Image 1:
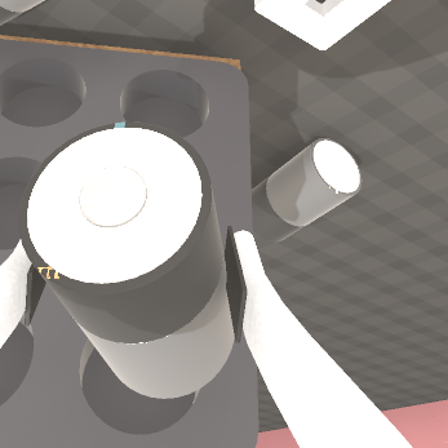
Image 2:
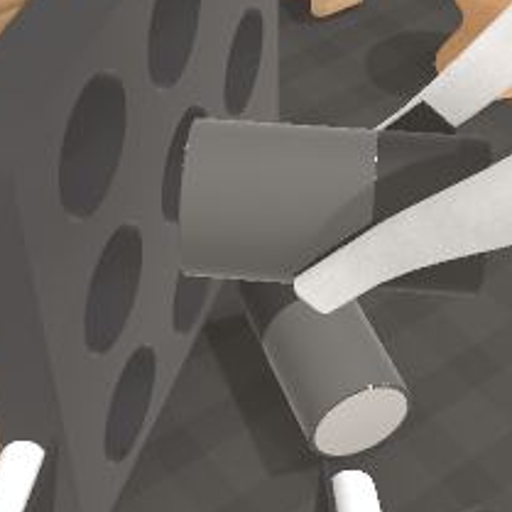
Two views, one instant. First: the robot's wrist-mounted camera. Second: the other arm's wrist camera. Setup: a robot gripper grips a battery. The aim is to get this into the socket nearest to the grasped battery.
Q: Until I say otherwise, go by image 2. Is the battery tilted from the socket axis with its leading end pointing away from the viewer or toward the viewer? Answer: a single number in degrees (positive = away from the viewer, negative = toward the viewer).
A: -9.4
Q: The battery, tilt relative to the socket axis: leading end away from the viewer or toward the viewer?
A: toward
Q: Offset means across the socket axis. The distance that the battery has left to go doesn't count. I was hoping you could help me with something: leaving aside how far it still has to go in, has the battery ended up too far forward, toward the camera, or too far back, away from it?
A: forward
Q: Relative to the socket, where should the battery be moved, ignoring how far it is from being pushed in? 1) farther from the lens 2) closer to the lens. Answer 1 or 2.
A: 1
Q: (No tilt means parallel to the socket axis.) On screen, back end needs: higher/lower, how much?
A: Lower, 9.3°
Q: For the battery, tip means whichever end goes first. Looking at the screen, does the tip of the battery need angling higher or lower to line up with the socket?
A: Higher
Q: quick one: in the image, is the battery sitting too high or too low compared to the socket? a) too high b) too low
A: b
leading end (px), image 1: [168, 326]
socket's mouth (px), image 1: [141, 365]
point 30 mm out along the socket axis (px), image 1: [147, 328]
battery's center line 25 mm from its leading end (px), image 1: [150, 284]
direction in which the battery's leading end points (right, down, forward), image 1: [0.13, 0.64, 0.76]
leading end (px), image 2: [190, 196]
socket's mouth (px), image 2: [94, 146]
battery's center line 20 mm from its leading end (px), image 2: [285, 203]
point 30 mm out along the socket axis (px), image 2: [224, 176]
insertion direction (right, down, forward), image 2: [-0.95, -0.22, 0.23]
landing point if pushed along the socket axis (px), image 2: [85, 171]
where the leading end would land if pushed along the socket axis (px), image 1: [161, 355]
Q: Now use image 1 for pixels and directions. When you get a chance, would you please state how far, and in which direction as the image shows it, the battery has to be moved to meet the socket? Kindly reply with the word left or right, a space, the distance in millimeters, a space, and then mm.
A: left 4.8 mm
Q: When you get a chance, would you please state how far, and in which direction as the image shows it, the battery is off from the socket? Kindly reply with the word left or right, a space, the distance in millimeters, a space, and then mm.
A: right 4.8 mm
